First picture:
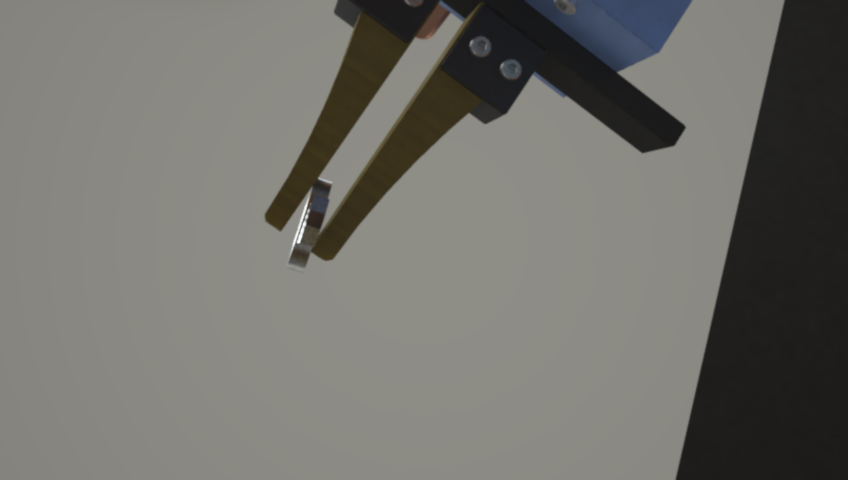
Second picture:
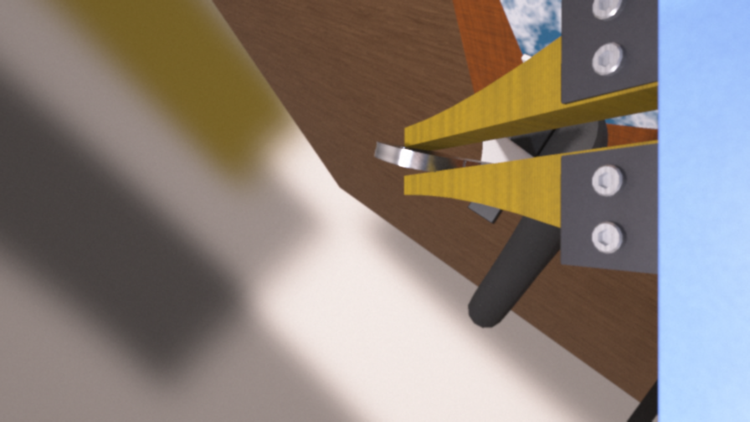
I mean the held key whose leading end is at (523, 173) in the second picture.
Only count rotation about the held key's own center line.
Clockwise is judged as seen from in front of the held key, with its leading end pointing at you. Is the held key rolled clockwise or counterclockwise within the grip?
Counterclockwise
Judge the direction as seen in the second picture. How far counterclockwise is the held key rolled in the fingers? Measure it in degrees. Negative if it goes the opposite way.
-16
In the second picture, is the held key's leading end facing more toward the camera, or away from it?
Away
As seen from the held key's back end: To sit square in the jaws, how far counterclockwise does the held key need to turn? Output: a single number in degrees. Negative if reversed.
16
